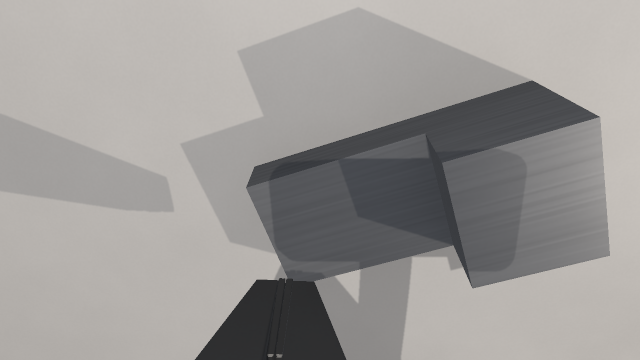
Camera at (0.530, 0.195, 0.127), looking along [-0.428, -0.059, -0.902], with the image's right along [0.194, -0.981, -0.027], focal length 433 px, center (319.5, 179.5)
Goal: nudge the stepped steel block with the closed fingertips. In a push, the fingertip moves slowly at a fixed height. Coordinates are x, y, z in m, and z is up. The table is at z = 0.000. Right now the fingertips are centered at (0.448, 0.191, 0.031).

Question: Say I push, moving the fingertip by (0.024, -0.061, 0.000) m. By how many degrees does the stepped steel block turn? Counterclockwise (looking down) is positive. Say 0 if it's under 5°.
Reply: 29
